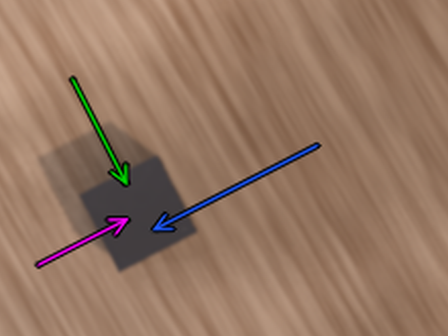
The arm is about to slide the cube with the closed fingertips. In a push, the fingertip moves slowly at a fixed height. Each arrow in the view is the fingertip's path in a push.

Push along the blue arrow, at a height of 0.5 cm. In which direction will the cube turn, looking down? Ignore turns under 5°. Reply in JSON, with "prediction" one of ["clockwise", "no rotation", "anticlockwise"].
{"prediction": "clockwise"}

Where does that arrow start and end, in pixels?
From [317, 145] to [154, 229]
